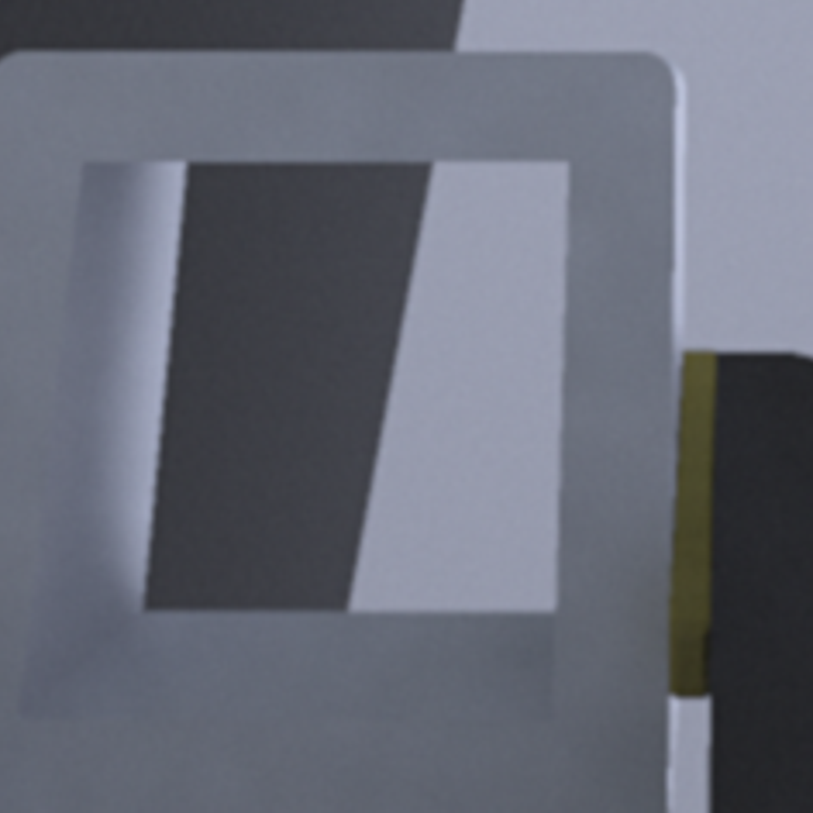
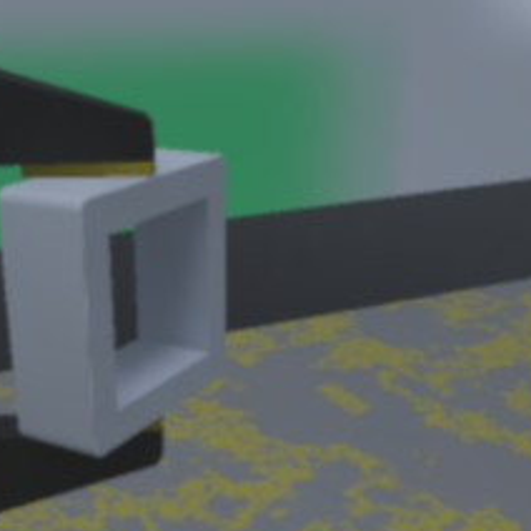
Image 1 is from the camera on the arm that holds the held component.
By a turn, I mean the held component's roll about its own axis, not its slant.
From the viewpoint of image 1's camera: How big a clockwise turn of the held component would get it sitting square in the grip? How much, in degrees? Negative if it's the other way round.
0.0
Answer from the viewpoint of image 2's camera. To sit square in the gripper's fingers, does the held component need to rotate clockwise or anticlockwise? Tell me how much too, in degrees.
0.0°
